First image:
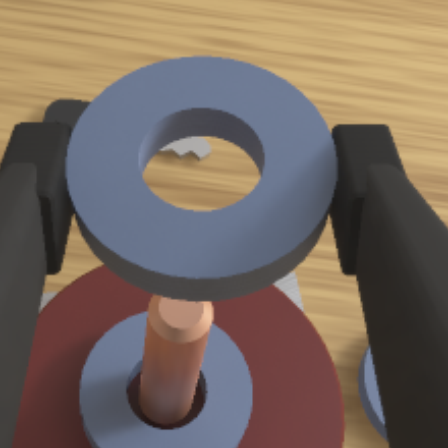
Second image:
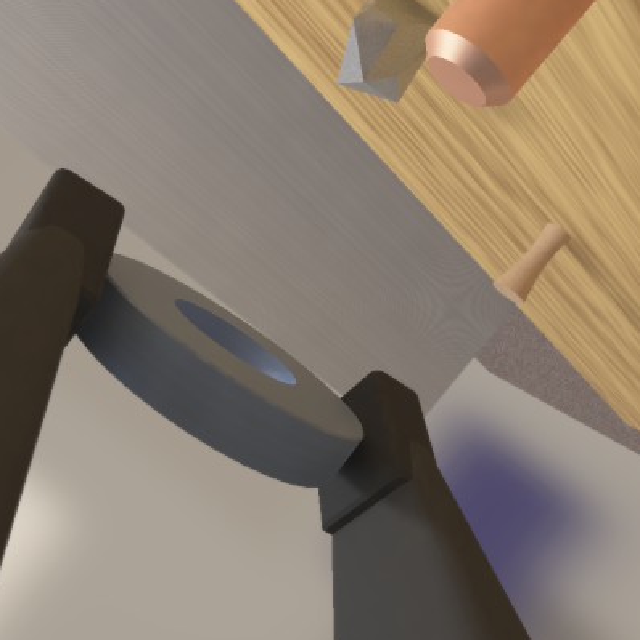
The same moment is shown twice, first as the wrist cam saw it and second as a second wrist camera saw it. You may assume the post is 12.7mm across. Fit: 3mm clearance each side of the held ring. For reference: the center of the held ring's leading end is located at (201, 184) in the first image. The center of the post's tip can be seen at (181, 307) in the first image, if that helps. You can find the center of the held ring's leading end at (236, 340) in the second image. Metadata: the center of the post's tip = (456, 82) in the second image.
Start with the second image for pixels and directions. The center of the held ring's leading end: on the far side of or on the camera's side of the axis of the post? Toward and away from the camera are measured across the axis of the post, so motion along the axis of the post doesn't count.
far side
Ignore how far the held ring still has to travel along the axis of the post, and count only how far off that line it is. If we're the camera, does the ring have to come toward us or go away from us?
toward us
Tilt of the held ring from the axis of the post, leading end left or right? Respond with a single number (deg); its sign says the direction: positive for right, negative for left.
-5
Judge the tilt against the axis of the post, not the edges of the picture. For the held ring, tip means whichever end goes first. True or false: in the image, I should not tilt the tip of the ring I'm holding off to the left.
True
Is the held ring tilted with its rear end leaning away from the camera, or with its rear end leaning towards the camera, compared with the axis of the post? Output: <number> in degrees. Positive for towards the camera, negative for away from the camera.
-2
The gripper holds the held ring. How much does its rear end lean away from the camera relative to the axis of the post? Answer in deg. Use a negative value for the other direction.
2
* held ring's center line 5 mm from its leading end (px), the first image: (201, 166)
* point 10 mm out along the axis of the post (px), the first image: (185, 283)
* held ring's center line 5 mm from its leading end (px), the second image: (214, 372)
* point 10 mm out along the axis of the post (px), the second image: (400, 149)
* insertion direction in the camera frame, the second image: [0.63, -0.76, -0.12]
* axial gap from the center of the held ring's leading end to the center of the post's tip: 41 mm
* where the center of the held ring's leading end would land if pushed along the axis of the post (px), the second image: (450, 82)
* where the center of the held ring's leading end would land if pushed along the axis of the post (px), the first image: (181, 300)
